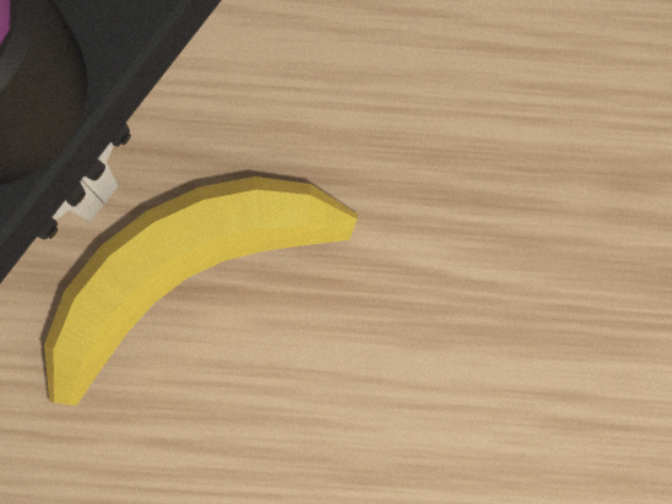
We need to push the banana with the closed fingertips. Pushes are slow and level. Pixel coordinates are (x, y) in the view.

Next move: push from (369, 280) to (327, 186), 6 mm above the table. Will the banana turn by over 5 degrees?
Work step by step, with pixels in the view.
In the view, it goes mostly up.
The center of mass is at (176, 260).
The push's line passes right of the center of mass.
Pushing up, right of the center of mass, turns it counterclockwise.
Answer: Yes.
